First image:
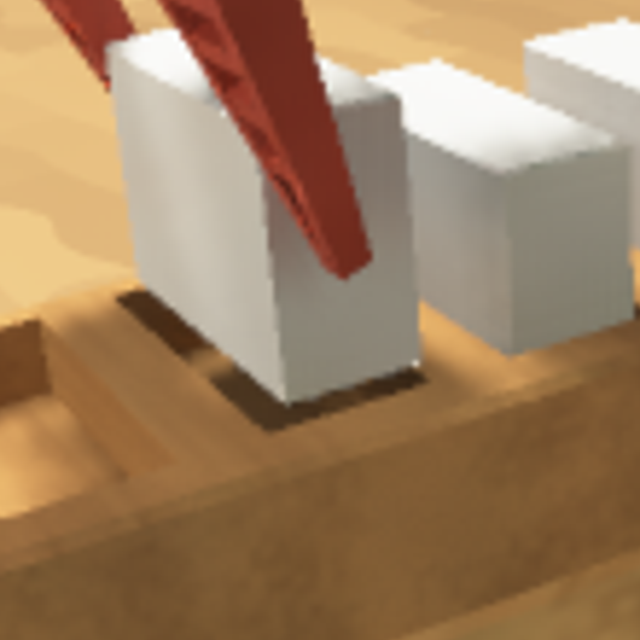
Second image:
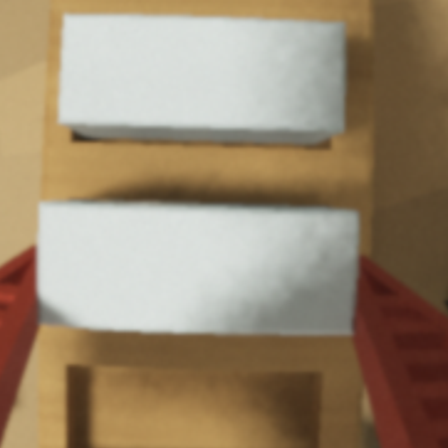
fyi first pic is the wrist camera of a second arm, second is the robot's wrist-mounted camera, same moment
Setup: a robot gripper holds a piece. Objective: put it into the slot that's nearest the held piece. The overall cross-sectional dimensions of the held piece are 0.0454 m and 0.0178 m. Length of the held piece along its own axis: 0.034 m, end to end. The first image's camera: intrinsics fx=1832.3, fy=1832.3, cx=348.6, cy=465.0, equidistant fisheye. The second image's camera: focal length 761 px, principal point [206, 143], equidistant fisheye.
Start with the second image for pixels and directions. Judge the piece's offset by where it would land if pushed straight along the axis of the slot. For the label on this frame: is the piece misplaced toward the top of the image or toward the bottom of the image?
Top
